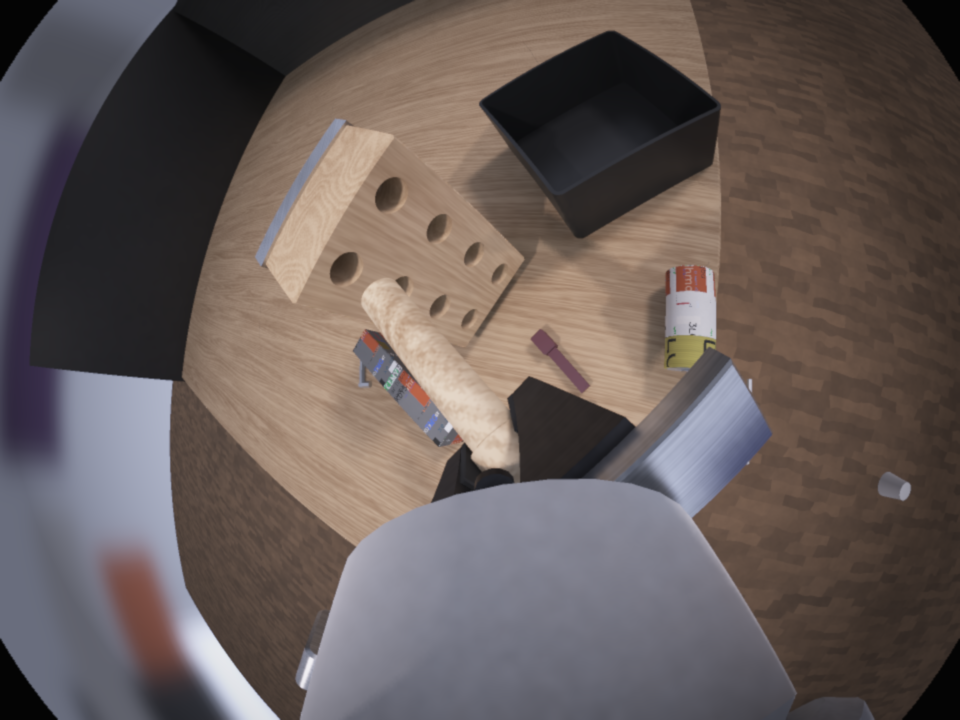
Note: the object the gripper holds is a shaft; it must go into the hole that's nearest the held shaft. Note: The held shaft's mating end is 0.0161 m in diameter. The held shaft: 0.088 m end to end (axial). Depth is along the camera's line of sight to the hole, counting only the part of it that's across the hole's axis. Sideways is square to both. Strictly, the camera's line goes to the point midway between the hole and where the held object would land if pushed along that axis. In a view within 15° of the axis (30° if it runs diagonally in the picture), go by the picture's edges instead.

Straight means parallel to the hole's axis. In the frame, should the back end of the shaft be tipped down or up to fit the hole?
up

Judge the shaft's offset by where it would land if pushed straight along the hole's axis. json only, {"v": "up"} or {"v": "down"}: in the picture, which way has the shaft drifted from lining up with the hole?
{"v": "up"}

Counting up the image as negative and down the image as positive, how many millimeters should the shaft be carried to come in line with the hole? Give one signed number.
+1 mm

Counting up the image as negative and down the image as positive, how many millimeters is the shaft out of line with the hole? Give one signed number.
-1 mm

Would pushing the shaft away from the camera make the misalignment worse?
Yes

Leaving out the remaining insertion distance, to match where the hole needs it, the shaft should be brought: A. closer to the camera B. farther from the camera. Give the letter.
A

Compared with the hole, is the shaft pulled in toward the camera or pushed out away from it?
Pushed out
